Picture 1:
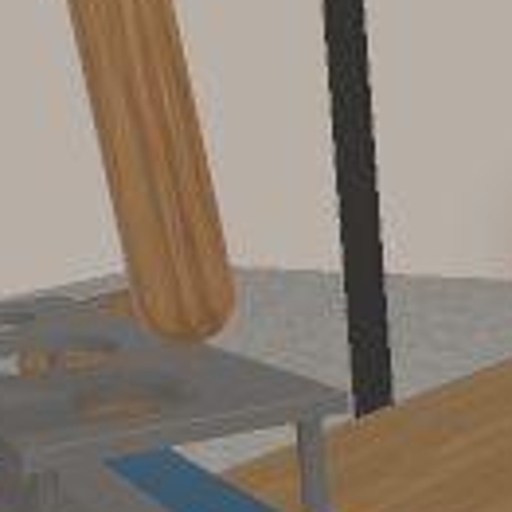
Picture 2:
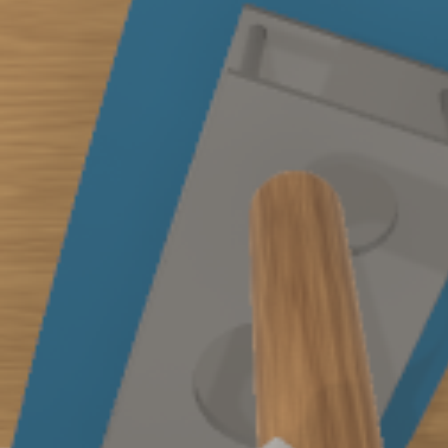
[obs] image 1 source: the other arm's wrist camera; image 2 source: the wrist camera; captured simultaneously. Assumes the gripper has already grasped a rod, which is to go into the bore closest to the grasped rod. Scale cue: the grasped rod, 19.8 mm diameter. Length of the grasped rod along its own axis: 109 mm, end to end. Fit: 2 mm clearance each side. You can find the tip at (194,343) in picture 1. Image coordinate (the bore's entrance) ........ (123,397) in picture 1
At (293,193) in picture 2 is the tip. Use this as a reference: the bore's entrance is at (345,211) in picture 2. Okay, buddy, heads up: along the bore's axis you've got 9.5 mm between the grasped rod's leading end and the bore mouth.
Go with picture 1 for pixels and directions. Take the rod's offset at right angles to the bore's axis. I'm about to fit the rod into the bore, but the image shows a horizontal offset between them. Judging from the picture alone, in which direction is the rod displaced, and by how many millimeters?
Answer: Right, 15 mm.
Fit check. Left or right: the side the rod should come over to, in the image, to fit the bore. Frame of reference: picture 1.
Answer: Left
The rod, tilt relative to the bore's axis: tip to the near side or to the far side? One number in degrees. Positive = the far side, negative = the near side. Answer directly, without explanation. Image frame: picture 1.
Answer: -0.6
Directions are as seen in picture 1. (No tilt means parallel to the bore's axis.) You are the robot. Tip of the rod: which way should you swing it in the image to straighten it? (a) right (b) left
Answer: b
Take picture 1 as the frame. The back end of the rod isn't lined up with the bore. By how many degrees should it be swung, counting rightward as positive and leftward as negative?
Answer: +7.1°
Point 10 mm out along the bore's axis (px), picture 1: (119,347)
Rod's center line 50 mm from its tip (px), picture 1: (139,92)
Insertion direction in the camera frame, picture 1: [0.10, 0.99, 0.08]
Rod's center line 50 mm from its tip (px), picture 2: (308,339)
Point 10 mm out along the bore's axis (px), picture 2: (346,231)
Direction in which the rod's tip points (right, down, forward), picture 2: [-0.08, -0.48, 0.87]
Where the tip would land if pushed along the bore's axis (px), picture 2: (294,174)
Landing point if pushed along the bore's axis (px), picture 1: (198,390)
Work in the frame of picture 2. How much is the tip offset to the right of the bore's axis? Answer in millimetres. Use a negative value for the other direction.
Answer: -12
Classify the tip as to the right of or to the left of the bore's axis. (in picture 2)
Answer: Left
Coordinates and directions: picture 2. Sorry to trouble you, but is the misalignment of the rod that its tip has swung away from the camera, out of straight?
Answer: No
